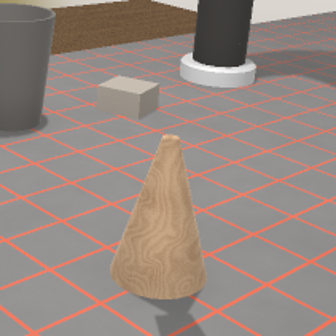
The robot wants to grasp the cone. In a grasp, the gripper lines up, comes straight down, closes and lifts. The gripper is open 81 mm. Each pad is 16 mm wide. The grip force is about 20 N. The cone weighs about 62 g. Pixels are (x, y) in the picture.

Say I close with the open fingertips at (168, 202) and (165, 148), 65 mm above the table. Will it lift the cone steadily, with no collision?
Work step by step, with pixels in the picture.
Way in: clear.
The fingers overlap it by 25 mm from their tips.
Width at the pads: 23 mm
Once gripped, the pads press on it about 15° from head-on.
Weight: about 62 g
Center of mass: (161, 235), 1 mm horizontally from the middle of where it's gripped
The pads can hold that.
Answer: Yes
